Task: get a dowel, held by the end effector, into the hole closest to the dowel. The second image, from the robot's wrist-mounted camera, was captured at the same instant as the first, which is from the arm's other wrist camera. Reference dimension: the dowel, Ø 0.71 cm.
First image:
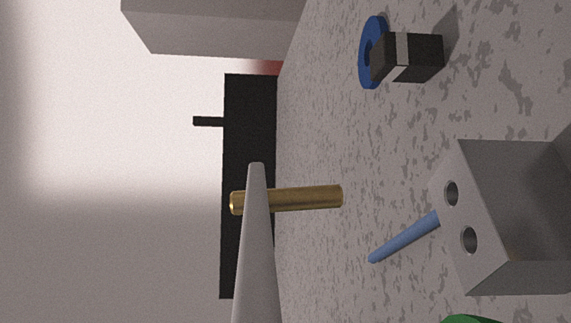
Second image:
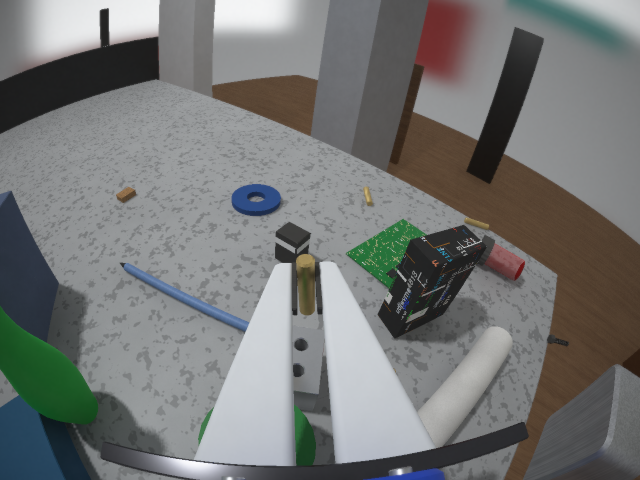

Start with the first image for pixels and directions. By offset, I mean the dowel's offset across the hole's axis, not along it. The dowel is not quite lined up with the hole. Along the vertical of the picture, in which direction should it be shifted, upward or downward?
Upward
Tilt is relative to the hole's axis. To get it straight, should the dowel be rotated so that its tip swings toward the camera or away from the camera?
Away from the camera
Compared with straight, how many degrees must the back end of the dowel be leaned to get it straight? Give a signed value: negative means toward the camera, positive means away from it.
-5°
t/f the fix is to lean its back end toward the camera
true
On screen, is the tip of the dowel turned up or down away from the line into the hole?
up
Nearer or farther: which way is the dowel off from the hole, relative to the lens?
Nearer
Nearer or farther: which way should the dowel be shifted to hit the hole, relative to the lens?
Farther
